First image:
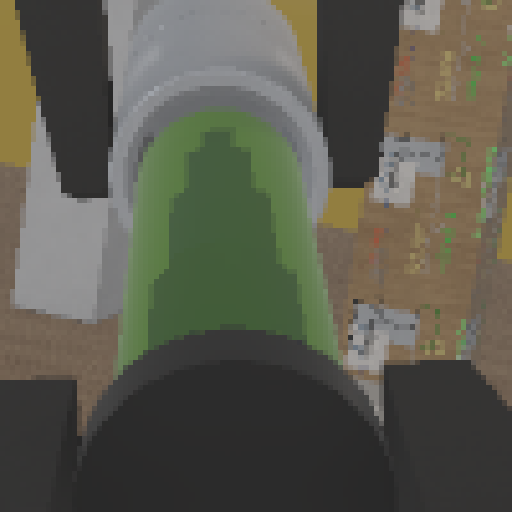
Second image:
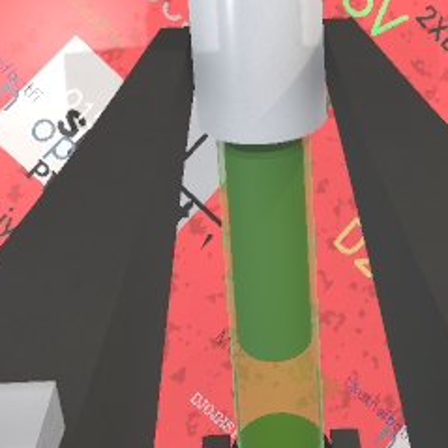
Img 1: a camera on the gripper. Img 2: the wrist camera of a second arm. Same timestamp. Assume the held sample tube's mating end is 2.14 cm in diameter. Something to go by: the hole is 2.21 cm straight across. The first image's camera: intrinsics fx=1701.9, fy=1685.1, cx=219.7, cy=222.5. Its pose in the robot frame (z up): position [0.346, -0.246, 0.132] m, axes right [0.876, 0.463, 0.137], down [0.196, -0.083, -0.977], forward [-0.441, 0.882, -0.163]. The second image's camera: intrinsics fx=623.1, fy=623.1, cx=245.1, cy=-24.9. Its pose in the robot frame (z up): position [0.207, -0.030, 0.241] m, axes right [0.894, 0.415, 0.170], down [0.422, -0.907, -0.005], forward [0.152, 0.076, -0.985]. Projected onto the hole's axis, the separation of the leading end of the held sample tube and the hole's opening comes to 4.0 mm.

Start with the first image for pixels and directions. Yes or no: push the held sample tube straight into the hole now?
Yes. It's lined up and straight, so push it straight in.
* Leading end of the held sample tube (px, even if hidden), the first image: (219, 185)
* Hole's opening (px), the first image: (219, 177)
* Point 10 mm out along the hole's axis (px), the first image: (220, 199)
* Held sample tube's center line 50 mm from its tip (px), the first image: (226, 323)
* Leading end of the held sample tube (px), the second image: (262, 134)
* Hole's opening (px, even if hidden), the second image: (261, 118)
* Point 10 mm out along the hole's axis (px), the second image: (264, 159)
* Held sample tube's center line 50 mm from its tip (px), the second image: (274, 332)
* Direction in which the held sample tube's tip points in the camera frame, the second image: [-0.06, -0.99, -0.15]
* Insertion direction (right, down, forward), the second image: [-0.06, -0.99, -0.15]
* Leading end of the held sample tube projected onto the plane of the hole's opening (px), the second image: (261, 118)
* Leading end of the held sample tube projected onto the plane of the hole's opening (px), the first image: (219, 177)
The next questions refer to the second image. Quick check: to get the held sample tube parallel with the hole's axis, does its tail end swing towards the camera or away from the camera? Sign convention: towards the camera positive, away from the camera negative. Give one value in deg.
0
